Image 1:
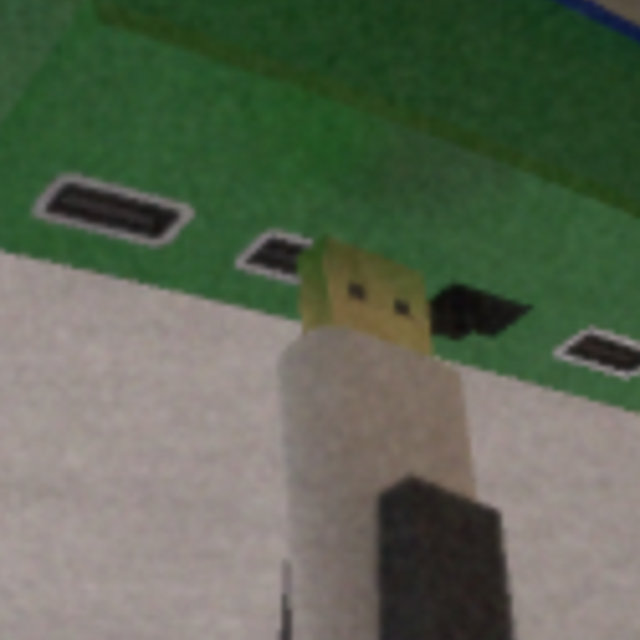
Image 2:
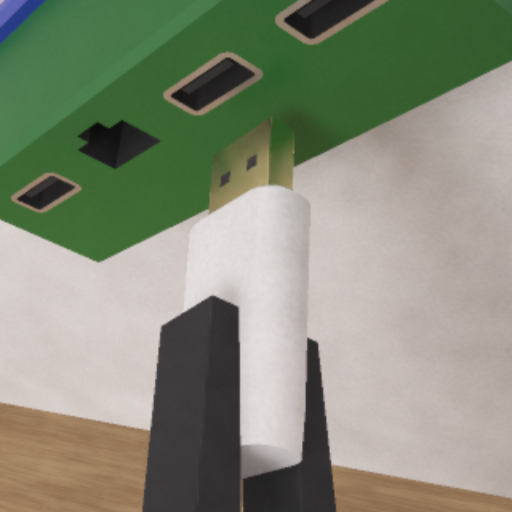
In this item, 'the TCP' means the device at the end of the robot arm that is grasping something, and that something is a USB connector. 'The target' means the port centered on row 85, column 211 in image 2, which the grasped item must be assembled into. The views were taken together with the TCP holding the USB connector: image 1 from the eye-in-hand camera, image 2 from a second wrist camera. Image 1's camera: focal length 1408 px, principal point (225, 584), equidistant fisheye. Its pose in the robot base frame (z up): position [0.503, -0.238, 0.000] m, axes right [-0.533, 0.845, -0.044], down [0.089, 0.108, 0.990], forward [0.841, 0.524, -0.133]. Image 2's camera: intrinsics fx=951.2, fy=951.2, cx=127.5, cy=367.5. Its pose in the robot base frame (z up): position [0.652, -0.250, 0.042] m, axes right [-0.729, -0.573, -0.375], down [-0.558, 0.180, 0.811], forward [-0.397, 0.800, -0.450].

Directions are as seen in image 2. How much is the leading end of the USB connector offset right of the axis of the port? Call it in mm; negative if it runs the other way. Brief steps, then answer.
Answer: Tip at (252, 142), port at (211, 85)
Gap along the axis ≈ 5.4 mm
Pushed straight in, it lands at (256, 109)
Its miss has a component of 48.1 px right
Scale that way ≈ 7.31 px/mm
Offset = 48.1 / 7.31 = 6.6 mm
=> 6.6
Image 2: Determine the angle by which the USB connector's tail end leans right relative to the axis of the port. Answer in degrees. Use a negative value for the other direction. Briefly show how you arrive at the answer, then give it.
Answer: Tip at (252, 142)
30 mm back along its center line: (241, 340)
If it were straight, that would be at (227, 345)
The difference has a component of 13.1 px right
At about 7.96 px/mm, that's 13.1 / 7.96 = 1.6 mm
Its tail end leans asin(1.6 / 30) = 3° that way, so its tip points left
=> 3
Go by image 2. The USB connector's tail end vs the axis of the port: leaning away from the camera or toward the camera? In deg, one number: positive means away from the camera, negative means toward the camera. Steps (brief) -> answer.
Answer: If it were straight, the USB connector would be seen about 57° from end-on
It's seen about 53° from end-on
Its tail end leans 57 - 53 = 4° toward the camera, so its tip points away from the camera
=> -4
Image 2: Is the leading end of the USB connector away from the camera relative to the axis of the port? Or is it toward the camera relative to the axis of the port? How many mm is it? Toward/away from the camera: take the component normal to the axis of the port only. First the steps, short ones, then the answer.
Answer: Image 2: tip at (252, 142), port at (211, 85)
Image 1: tip at (360, 264), port at (309, 263)
Let g be the gap along the axis, d the offset away from image 2's camera, and s the offset to the right in image 2
s ≈ 6.6 mm
In image 2 it looks 6.8 mm out along the axis: 0.81 g + 0.58 d - 0.02 s = 6.8
In image 1 it looks 4.8 mm across the axis (right is positive): 1.0 d + 0.06 s = 4.8
Solving: g = 5.4 mm, d = 4.4 mm
=> 4.4 mm away
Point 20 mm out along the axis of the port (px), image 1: (338, 434)
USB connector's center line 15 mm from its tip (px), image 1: (373, 395)
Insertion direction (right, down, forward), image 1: [-0.11, -0.92, 0.37]
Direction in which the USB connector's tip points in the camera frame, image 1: [-0.03, -0.91, 0.41]
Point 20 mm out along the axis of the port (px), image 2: (192, 216)
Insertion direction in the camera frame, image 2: [0.15, -0.94, 0.32]
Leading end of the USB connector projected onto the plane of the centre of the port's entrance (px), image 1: (351, 220)
